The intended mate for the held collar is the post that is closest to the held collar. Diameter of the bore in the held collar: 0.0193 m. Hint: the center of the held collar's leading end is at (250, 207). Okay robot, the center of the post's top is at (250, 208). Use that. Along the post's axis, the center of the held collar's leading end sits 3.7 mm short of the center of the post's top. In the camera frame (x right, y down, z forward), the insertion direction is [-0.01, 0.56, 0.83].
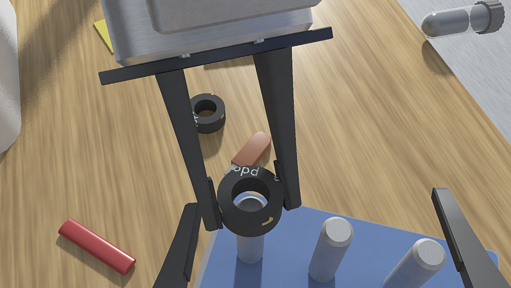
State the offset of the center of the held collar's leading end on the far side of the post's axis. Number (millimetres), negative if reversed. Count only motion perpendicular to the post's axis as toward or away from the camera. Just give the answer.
-1

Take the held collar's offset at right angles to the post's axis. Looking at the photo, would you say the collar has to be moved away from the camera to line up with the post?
Yes
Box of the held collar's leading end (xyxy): [218, 179, 281, 237]
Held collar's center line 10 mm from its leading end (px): (250, 198)
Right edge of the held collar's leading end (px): (282, 207)
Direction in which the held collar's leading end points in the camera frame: [-0.02, 0.57, 0.82]
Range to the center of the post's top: 23.5 cm
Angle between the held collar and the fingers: 46 deg
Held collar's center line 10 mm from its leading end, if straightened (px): (250, 198)
